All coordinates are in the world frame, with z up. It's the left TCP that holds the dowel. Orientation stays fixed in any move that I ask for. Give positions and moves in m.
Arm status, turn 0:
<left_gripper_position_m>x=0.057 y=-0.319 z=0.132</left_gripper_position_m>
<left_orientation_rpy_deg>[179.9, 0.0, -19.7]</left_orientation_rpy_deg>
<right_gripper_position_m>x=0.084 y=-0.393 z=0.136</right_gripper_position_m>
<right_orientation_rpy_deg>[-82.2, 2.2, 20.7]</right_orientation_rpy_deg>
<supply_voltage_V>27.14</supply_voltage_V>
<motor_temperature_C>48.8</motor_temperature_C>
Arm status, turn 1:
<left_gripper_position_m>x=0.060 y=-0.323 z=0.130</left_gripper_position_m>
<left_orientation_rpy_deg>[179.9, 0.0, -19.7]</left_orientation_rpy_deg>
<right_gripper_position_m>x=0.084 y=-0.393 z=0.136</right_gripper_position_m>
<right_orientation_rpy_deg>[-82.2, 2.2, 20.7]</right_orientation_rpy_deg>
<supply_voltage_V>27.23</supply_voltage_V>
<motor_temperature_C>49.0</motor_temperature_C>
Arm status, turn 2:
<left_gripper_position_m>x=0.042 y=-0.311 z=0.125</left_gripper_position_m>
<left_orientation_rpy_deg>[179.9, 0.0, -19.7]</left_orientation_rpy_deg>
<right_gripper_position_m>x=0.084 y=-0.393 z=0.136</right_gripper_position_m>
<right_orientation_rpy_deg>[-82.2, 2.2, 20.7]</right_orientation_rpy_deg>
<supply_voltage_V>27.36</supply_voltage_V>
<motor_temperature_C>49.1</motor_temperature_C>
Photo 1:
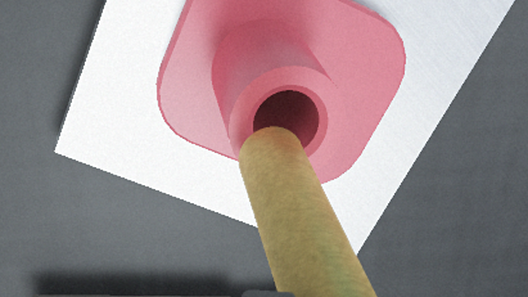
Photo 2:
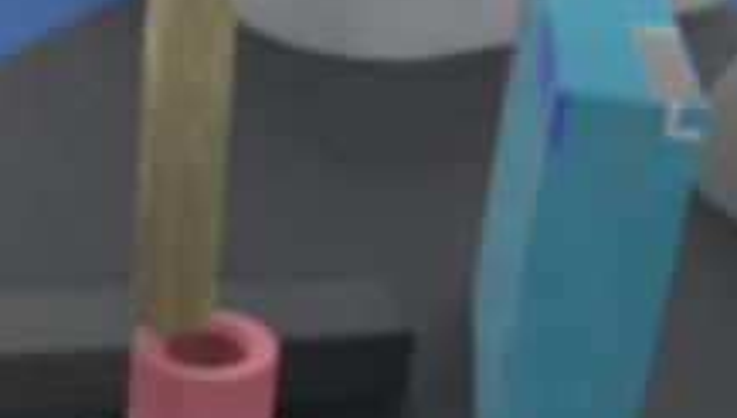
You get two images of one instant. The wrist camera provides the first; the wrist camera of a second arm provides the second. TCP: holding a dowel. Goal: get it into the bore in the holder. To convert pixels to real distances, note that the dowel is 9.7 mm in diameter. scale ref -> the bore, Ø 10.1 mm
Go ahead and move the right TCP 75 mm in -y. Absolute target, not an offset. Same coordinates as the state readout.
x=0.084 y=-0.468 z=0.136
